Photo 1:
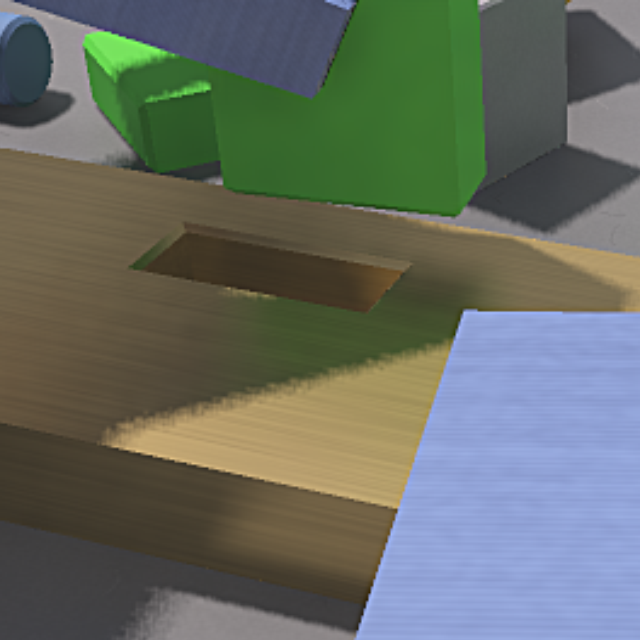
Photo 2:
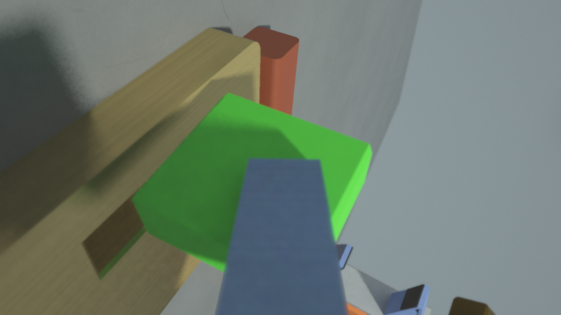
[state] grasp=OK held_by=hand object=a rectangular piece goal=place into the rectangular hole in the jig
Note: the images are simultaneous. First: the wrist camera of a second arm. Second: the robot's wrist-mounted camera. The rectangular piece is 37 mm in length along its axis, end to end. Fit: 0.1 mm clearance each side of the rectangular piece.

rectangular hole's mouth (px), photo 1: (270, 265)
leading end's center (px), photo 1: (356, 189)
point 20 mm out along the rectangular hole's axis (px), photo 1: (253, 128)
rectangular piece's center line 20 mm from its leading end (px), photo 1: (344, 50)
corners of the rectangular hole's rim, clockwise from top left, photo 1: (137, 266), (185, 225), (403, 264), (363, 308)
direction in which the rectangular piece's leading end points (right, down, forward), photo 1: [-0.01, 0.79, 0.62]
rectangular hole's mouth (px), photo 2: (148, 204)
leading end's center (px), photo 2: (185, 157)
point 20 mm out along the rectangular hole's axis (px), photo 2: (219, 239)
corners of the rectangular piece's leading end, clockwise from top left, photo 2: (221, 97), (225, 128), (145, 223), (132, 196)
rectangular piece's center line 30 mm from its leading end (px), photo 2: (307, 209)
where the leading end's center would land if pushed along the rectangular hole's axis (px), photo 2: (161, 146)
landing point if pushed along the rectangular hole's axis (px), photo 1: (360, 233)

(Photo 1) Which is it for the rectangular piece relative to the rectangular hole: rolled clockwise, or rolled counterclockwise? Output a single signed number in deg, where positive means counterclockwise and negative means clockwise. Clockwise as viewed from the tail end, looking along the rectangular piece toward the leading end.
+7

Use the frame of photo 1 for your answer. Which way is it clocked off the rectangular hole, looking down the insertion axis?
Counterclockwise

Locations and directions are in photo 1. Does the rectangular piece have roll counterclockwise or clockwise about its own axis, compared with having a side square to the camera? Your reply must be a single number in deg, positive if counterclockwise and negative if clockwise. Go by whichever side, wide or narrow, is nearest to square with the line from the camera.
-22

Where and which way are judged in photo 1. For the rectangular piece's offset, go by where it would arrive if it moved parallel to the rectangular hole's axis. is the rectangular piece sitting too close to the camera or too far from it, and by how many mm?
too far from the camera, 7.4 mm

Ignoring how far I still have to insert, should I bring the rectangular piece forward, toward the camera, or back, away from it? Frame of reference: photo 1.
I should bring it forward.

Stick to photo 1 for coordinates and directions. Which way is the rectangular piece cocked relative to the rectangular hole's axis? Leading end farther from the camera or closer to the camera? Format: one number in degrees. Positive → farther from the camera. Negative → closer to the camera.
0
